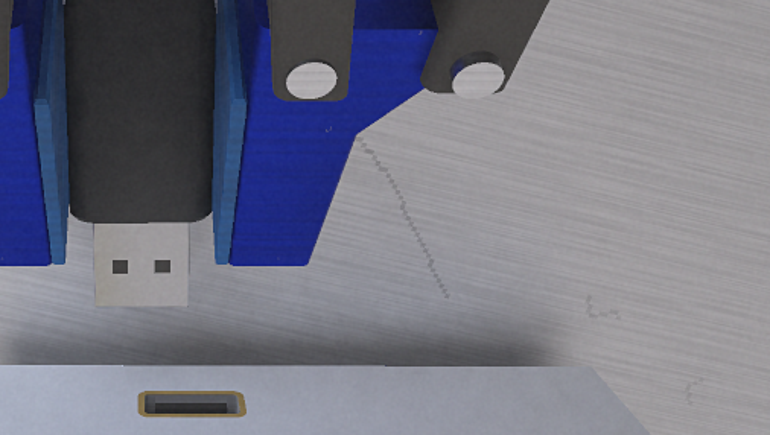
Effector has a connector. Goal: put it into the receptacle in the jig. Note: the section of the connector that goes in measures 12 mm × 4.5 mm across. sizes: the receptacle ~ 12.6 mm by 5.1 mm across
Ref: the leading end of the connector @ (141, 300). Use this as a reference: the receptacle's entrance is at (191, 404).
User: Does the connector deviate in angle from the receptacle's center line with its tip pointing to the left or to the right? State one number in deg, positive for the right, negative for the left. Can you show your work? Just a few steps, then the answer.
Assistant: Tip at (141, 300)
30 mm back along its center line: (140, 69)
If it were straight, that would be at (141, 69)
The difference has a component of 1.5 px to the left
At about 8.44 px/mm, that's 1.5 / 8.44 = 0.2 mm
Its rear end leans asin(0.2 / 30) = 0° that way
Answer: 0
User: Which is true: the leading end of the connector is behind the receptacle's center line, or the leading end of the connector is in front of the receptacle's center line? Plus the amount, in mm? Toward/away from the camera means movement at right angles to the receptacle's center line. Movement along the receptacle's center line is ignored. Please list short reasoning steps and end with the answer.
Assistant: Tip at (141, 300), receptacle at (191, 404)
Gap along the axis ≈ 14.8 mm
Pushed straight in, it lands at (141, 401)
Its miss has a component of 1.4 px away from the viewer
Scale that way ≈ 3.82 px/mm
Offset = 1.4 / 3.82 = 0.4 mm
Answer: Behind, 0.4 mm
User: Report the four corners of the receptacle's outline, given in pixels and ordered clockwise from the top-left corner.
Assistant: (144, 394), (237, 394), (240, 414), (144, 413)
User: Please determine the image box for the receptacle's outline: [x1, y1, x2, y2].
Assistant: [144, 394, 240, 414]
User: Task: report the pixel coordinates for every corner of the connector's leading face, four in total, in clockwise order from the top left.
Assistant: (95, 294), (187, 293), (188, 308), (94, 308)
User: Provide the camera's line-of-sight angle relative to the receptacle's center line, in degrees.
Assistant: 60°
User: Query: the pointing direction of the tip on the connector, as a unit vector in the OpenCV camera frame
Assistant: [0.01, 0.94, 0.35]
